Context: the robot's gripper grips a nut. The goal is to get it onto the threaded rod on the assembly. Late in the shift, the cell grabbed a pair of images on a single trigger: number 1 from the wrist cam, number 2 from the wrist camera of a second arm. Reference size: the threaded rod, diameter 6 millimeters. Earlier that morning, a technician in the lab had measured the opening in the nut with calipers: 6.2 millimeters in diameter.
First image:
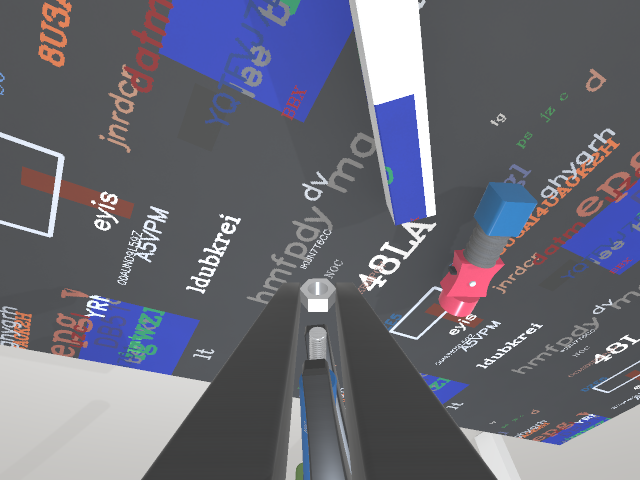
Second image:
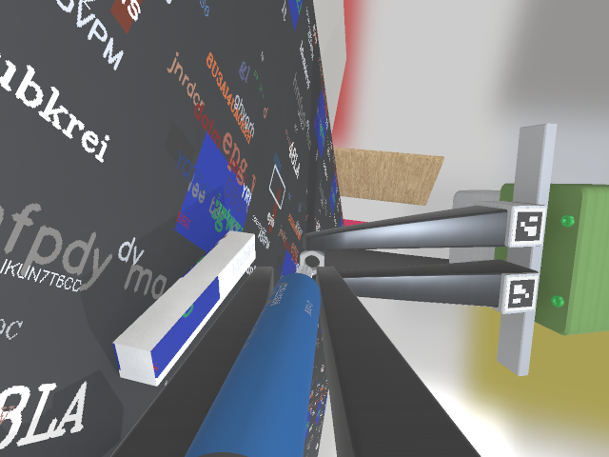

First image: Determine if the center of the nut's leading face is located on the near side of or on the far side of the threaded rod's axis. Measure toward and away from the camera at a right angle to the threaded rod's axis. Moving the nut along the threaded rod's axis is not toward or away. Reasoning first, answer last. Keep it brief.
The first image: leading end at [317, 301], threaded rod at [317, 332]
The second image: leading end at [311, 263], threaded rod at [304, 272]
Let g be the gap along the axis, d the offset away from the first image's camera, and s the offset to the right in the first image
s ≈ 0.1 mm
In the first image it looks 9.3 mm out along the axis: 0.7 g + 0.71 d = 9.3
In the second image it looks 1.7 mm across the axis (right is positive): -0.96 d + 0.27 s = 1.7
Solving: g = 15.1 mm, d = -1.7 mm
Answer: near side
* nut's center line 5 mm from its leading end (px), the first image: [317, 288]
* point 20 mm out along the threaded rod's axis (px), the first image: [317, 285]
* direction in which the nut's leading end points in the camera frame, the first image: [0.00, 0.85, 0.53]
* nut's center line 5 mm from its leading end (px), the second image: [312, 260]
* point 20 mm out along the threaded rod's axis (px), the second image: [308, 259]
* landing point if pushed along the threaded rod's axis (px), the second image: [309, 273]
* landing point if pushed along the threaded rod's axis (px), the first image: [318, 336]
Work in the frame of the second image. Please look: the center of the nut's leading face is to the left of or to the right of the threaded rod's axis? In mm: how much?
1.7 mm right
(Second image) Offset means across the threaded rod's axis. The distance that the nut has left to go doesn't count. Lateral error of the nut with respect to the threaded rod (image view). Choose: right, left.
Right
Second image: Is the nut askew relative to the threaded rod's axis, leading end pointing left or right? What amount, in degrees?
0°
